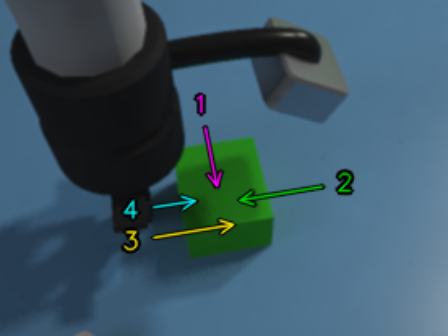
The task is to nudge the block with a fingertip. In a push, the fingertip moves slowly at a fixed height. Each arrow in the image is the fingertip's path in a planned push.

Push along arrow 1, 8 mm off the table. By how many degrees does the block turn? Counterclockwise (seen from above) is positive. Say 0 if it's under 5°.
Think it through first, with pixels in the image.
The push goes from (205, 127) to (216, 186).
In the image, it goes mostly down.
The center of mass is at (222, 197). Projected to the push's height, it's at (222, 205).
The push's line passes through the center of mass.
Pushing down, through the center of mass, slides it with almost no turn.
Answer: 0
